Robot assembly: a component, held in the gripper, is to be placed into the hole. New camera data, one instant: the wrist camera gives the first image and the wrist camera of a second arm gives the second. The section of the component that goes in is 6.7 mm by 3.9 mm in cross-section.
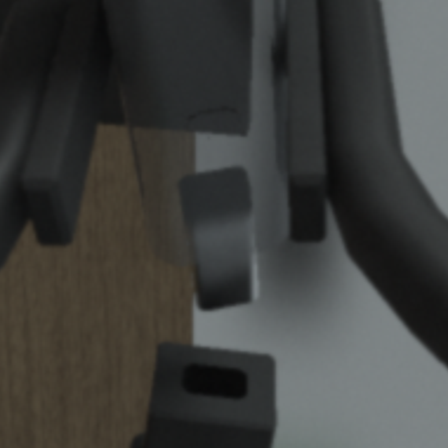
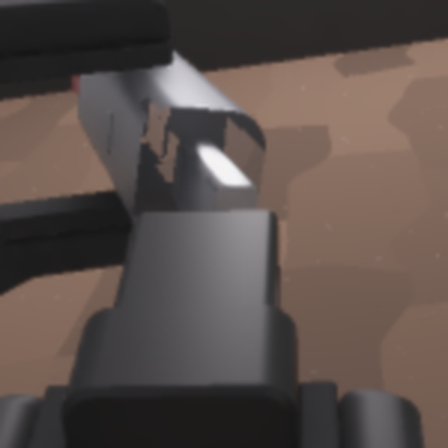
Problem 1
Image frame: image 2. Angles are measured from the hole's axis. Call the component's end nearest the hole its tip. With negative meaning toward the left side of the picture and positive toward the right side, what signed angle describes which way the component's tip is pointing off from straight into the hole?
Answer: +15°

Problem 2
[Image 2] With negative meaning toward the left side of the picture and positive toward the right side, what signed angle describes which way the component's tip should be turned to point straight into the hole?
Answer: -15°

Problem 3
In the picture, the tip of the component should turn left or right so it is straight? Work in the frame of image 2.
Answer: left

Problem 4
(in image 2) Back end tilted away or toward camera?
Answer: away

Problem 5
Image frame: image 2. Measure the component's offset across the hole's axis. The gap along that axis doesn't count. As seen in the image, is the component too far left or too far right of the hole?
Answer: Too far right

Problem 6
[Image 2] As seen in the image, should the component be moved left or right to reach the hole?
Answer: Left

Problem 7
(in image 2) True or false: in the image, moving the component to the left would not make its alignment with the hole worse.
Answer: True
